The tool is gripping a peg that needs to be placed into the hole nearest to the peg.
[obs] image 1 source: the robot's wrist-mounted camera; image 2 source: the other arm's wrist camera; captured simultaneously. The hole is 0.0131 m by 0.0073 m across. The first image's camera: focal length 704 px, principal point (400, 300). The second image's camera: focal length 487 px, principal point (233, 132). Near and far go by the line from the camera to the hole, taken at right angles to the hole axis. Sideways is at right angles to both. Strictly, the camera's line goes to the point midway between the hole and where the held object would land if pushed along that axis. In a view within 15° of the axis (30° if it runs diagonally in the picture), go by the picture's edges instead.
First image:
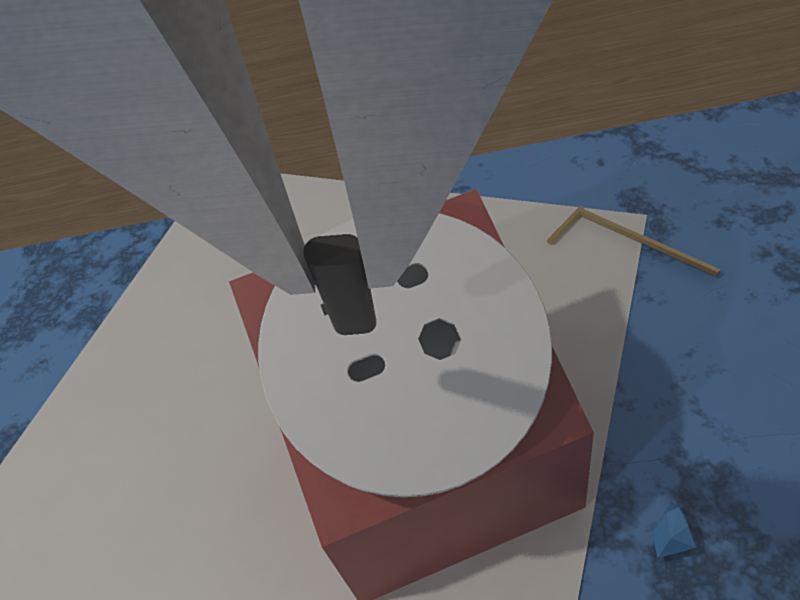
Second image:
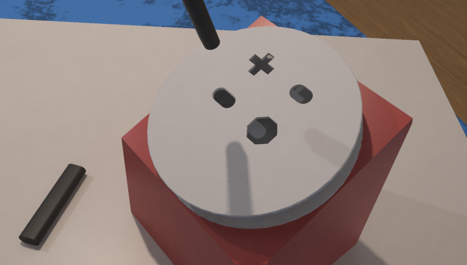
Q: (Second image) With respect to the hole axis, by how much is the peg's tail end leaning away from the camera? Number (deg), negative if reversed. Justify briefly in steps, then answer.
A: If it were straight, the peg would be seen about 43° from end-on
It's seen about 44° from end-on
Its tail end leans 44 - 43 = 1° away from the camera, so its tip points towards the camera
So: +1

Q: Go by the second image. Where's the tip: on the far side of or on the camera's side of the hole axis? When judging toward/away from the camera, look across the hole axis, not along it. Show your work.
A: The second image: tip at (209, 38), hole at (223, 97)
The first image: tip at (354, 323), hole at (366, 367)
Let g be the gap along the axis, d the offset away from the second image's camera, and s the offset to the right in the second image
s ≈ 5.0 mm
In the second image it looks 24.2 mm out along the axis: 0.59 g + 0.81 d - 0.01 s = 24.2
In the first image it looks -0.1 mm across the axis (right is positive): -0.97 d + 0.24 s = -0.1
Solving: g = 39.3 mm, d = 1.3 mm
So: far side

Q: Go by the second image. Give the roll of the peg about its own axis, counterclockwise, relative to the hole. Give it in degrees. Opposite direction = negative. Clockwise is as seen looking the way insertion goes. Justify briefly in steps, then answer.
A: Across its tip, its midline runs from (201, 42) to (216, 34)
Matched to the hole, that would run from (203, 43) to (215, 33)
So it's rolled about 17° clockwise
So: -17

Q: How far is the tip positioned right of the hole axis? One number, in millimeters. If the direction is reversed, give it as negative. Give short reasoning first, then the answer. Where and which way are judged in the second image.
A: Tip at (209, 38), hole at (223, 97)
Gap along the axis ≈ 39.2 mm
Pushed straight in, it lands at (232, 91)
Its miss has a component of 10.6 px right
Scale that way ≈ 2.1 px/mm
Offset = 10.6 / 2.1 = 5.0 mm
So: +5.0

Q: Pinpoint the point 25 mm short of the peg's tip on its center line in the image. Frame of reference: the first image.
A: (347, 296)

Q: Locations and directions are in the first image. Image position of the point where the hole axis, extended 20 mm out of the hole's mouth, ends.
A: (363, 354)

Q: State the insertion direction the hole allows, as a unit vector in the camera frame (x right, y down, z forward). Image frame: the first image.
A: [0.01, 0.30, 0.95]

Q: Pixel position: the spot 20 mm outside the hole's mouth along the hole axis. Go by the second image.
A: (212, 73)

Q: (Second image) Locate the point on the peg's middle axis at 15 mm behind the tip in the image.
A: (198, 13)

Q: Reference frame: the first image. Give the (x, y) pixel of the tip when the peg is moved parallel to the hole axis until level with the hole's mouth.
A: (362, 353)
